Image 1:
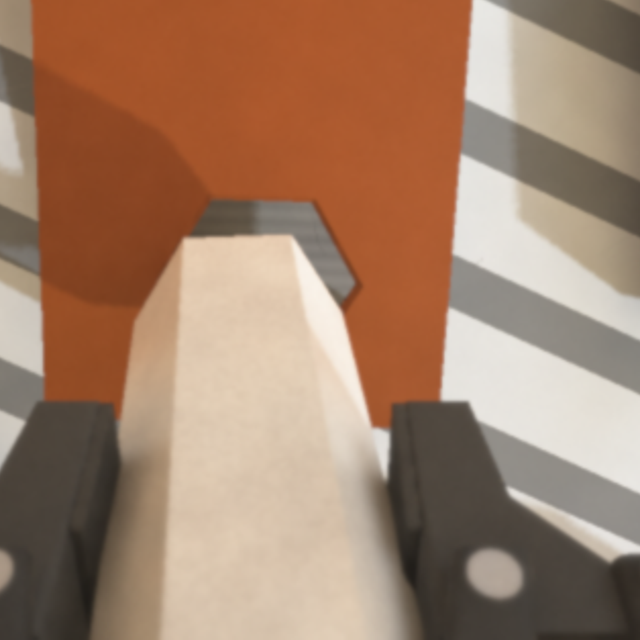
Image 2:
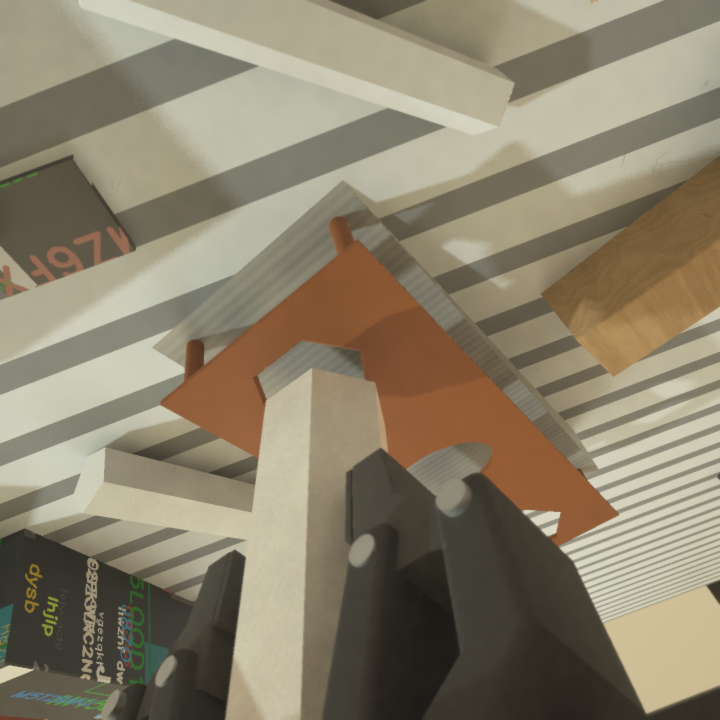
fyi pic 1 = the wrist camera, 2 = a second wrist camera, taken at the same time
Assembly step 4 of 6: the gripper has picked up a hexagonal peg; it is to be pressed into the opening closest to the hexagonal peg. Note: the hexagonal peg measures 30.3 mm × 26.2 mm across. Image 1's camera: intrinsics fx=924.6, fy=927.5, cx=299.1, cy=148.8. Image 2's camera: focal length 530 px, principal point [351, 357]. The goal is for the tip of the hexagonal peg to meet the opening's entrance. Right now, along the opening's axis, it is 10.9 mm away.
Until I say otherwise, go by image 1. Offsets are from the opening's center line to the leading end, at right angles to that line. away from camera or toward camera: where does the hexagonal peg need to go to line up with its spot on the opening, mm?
toward camera, 0.7 mm
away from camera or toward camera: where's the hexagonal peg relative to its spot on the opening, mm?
away from camera, 0.7 mm
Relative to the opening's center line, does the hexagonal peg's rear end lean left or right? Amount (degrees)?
6° right
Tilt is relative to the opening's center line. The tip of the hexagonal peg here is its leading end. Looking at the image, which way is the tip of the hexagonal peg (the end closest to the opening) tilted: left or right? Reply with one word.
left
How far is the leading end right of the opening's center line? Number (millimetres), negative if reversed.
-2.5
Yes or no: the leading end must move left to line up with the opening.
No
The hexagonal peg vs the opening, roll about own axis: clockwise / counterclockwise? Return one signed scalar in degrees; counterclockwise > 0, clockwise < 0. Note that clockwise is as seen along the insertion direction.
+2
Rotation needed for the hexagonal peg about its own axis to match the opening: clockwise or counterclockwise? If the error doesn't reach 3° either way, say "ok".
ok
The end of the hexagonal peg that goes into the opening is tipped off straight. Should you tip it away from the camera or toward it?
away
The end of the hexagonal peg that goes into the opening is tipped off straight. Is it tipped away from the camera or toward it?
toward
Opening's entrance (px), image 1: [259, 283]
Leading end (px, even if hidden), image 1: [238, 313]
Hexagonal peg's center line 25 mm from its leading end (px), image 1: [245, 420]
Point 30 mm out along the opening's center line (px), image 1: [249, 373]
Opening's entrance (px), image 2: [314, 386]
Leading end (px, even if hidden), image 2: [327, 410]
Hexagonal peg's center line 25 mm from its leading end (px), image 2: [327, 496]
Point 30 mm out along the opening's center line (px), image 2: [332, 480]
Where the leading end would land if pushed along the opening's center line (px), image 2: [320, 380]
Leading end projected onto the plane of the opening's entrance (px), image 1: [243, 285]
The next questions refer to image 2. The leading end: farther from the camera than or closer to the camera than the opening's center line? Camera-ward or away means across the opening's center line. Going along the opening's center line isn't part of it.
Closer
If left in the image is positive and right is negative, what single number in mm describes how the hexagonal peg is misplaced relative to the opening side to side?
-1.8 mm
